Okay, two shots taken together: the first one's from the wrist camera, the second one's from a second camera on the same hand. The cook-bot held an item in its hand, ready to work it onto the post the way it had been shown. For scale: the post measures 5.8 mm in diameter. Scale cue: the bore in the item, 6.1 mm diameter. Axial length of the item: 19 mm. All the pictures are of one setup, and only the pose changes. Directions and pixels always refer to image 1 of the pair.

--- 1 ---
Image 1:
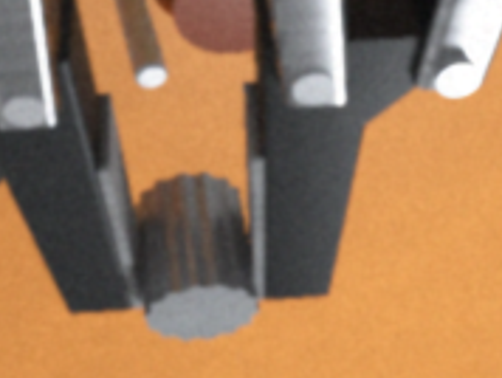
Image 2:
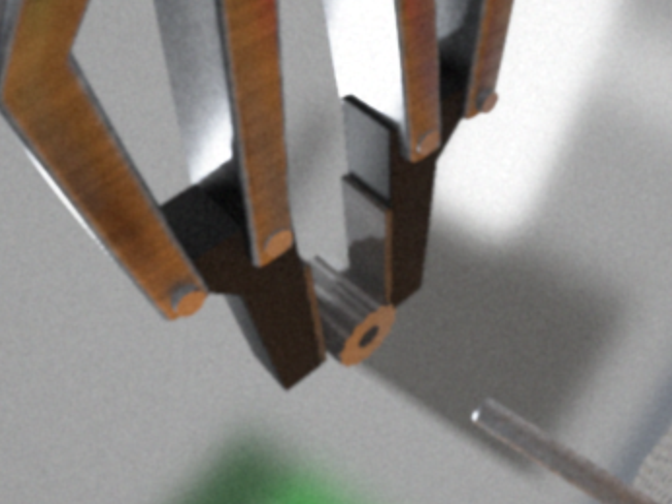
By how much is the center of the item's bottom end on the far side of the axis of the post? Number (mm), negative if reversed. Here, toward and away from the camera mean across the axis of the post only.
0
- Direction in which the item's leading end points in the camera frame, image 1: [-0.11, -0.81, 0.58]
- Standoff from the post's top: 27 mm

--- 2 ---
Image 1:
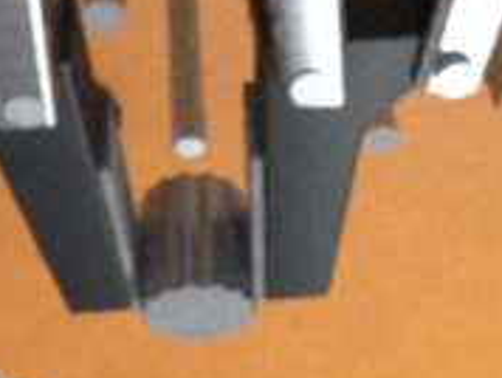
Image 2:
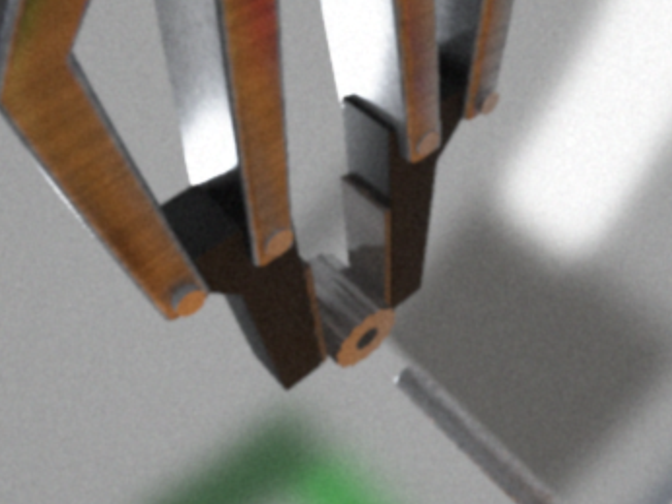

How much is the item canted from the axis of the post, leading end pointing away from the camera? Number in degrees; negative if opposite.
0

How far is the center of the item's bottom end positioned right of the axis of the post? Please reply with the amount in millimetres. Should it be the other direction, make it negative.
0

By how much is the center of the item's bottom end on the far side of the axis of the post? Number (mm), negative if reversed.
0
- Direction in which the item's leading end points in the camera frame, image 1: [-0.04, -0.81, 0.59]
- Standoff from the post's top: 11 mm

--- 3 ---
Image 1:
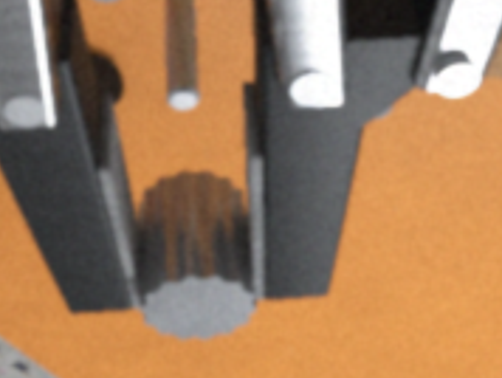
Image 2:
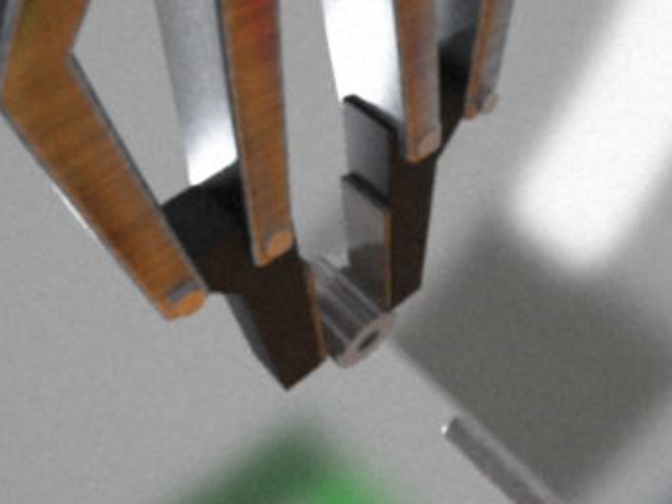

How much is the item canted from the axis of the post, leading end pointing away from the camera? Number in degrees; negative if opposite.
6

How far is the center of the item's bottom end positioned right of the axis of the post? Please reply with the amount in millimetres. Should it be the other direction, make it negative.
1

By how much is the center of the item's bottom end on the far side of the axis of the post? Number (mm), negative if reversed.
-4
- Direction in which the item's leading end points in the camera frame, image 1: [-0.05, -0.76, 0.65]
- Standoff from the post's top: 24 mm

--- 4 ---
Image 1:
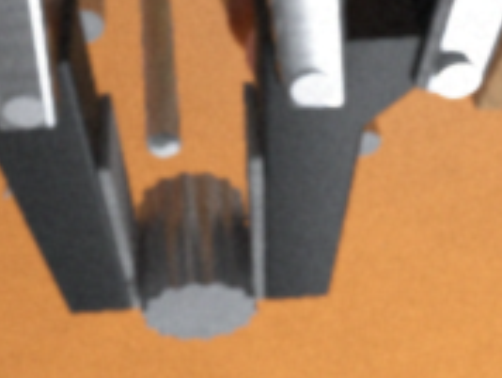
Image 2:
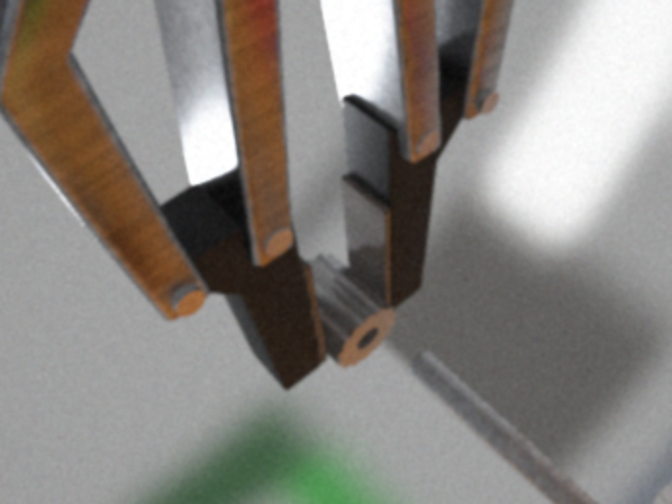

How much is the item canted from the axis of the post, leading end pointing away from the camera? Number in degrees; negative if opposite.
0

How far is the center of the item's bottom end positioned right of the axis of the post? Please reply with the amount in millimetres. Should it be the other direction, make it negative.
3

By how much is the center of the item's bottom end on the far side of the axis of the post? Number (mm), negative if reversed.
1
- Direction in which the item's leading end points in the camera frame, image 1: [-0.07, -0.80, 0.60]
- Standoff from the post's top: 11 mm
